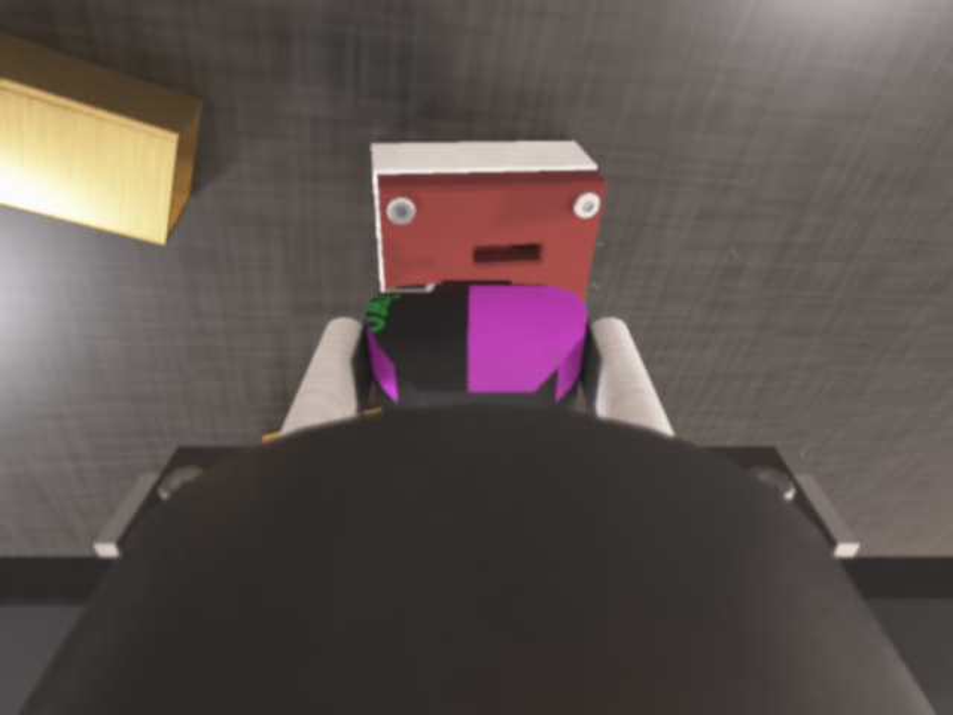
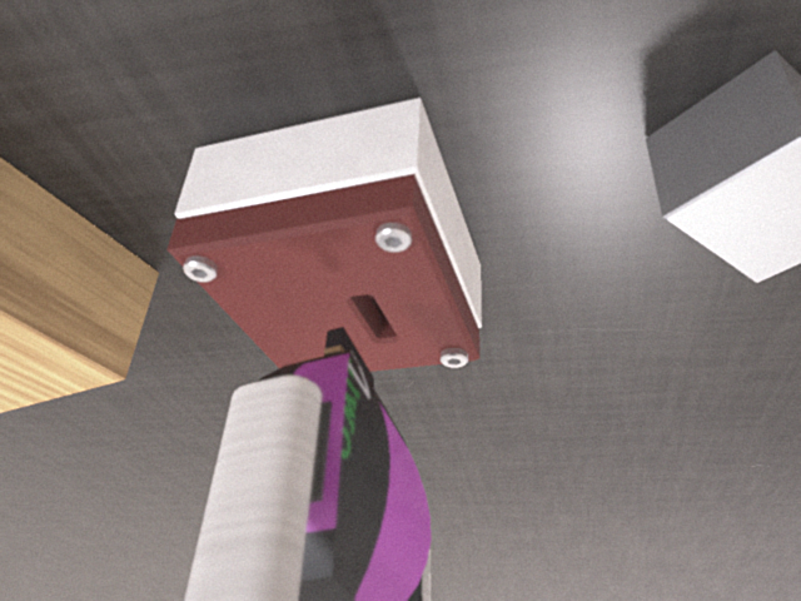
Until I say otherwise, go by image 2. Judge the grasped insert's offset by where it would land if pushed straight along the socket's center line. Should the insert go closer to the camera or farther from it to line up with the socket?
Farther

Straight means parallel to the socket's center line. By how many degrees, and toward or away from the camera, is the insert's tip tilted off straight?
12 degrees, away from the camera.

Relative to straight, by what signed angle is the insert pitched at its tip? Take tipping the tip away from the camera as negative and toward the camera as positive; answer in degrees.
-12°

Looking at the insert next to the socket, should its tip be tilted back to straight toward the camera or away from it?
Its tip should be tilted back toward the camera.

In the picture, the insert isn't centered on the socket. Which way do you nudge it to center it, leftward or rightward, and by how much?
Rightward, 4 mm

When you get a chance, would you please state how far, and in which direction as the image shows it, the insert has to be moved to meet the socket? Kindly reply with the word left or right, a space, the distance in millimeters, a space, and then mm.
right 4 mm

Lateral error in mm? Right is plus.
-4 mm
